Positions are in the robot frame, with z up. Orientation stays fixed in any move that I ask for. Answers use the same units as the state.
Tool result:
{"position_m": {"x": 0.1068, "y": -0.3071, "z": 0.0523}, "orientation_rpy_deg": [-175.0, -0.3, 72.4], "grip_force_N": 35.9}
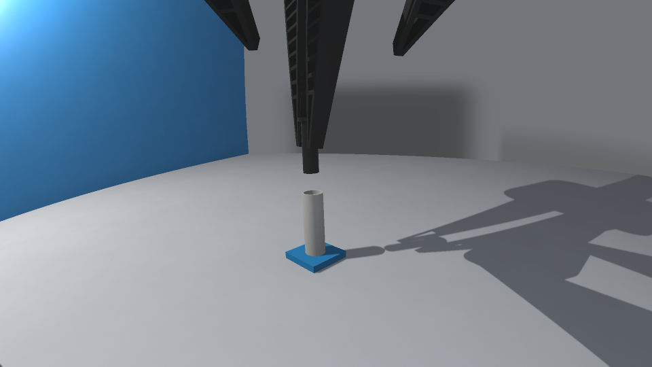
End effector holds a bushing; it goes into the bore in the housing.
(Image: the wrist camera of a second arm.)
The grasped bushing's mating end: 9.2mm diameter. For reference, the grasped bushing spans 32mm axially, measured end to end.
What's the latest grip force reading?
35.9 N
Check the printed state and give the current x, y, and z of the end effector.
{"x": 0.1068, "y": -0.3071, "z": 0.0523}
